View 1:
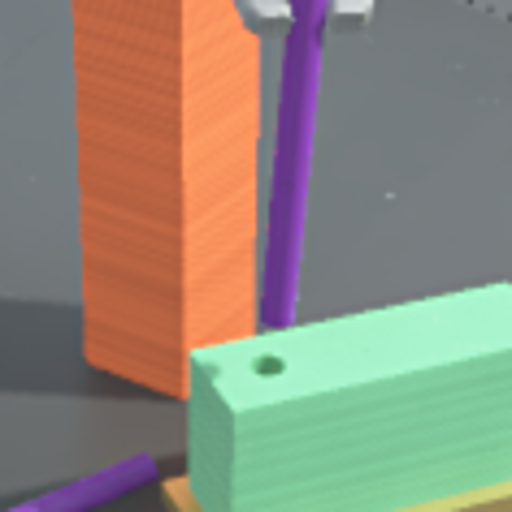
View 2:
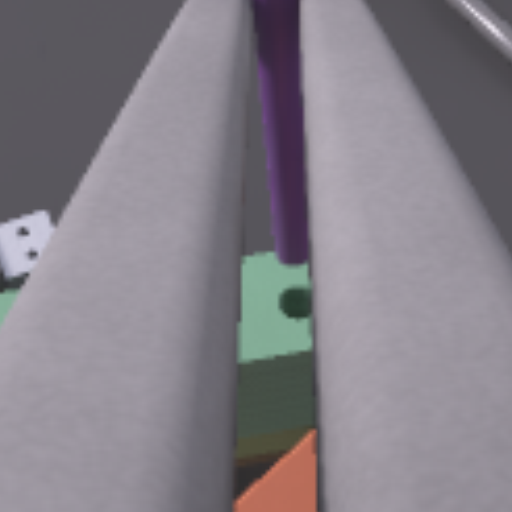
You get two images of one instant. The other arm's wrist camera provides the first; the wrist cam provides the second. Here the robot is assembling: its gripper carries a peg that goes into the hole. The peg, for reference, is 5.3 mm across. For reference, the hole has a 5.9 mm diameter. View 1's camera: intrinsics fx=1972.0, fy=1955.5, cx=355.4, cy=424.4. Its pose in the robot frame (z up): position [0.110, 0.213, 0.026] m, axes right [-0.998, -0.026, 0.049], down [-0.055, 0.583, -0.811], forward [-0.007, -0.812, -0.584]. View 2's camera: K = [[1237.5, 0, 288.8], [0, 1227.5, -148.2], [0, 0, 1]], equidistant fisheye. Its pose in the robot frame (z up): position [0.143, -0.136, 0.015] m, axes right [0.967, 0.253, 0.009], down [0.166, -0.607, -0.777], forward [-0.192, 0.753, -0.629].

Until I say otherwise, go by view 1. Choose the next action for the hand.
Swing the peg's tail end 3° left, pivoting on its bottom. Move the peg 1.2 mm left and 2.4 mm away from the camera. Then push it straight in.
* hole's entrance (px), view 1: (267, 365)
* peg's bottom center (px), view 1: (276, 318)
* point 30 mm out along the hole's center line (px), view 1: (272, 199)
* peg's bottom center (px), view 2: (294, 251)
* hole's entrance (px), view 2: (297, 302)
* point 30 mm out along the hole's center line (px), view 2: (301, 189)
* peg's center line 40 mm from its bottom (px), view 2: (280, 68)
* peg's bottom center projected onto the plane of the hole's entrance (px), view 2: (293, 287)
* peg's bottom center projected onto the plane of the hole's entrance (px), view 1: (275, 374)
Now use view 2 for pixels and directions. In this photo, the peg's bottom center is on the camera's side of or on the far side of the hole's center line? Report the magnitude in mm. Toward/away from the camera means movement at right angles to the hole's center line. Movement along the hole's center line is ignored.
far side, 2.6 mm
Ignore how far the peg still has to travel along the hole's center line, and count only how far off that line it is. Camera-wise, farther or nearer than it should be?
Farther
